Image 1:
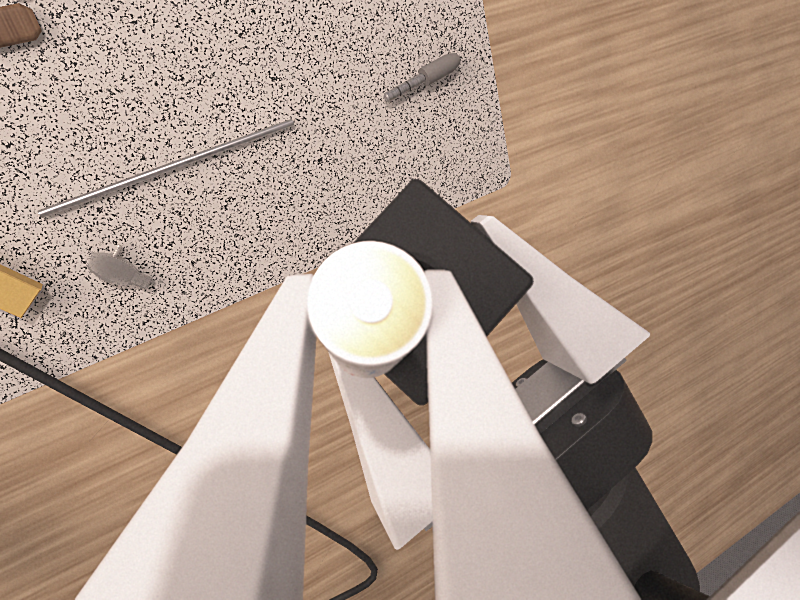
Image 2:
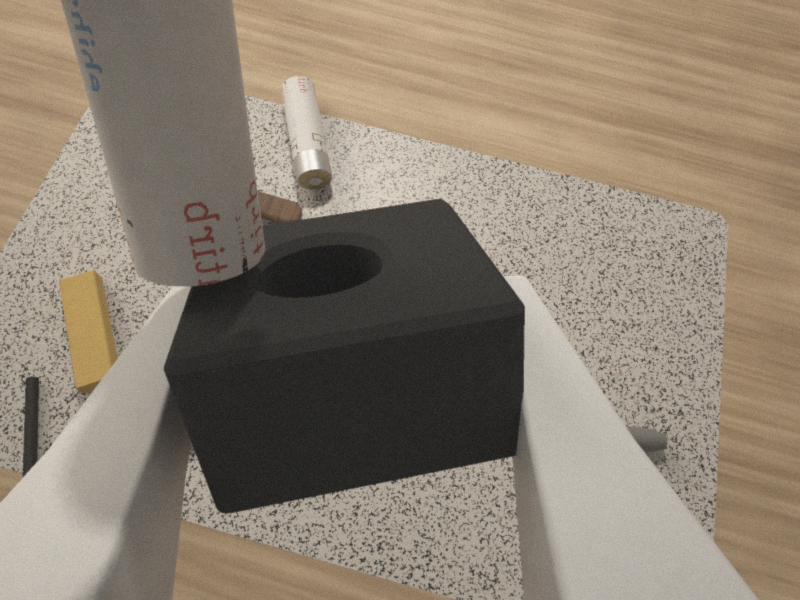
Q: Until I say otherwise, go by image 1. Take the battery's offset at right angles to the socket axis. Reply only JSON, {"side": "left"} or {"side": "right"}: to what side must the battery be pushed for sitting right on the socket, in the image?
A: {"side": "right"}
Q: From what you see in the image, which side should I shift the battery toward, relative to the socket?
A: The right
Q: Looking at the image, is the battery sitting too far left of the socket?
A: Yes
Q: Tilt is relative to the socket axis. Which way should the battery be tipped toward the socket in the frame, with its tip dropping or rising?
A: rising
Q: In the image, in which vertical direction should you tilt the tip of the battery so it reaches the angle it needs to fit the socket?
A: Up
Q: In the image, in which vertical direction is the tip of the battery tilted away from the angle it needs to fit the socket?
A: Down
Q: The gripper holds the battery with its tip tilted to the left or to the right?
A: The tip is tilted to the left.
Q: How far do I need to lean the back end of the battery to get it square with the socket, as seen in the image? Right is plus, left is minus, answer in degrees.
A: -5.9°
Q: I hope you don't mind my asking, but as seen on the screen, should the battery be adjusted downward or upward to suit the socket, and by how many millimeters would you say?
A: Upward, 14.6 mm
